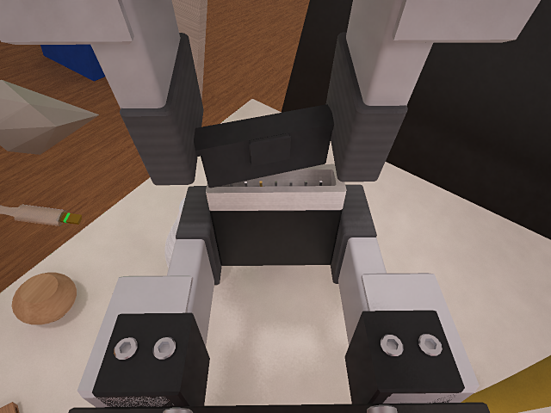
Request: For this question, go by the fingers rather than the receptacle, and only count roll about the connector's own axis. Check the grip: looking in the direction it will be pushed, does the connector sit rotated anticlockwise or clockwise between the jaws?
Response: It sits rotated anticlockwise between the jaws.
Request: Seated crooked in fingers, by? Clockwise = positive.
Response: -14°
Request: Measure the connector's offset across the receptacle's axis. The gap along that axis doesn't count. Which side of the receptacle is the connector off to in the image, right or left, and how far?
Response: Left, 3 mm
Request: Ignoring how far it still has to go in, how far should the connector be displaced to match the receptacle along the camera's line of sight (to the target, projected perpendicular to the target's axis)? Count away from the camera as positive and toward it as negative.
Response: -1 mm
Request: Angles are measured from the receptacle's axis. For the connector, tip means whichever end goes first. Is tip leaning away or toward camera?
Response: away
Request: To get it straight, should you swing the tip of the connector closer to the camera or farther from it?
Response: closer
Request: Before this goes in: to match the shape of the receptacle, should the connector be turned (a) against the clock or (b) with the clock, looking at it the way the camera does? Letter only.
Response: b
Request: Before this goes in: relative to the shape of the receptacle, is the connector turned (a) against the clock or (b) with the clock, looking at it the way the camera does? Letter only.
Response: a
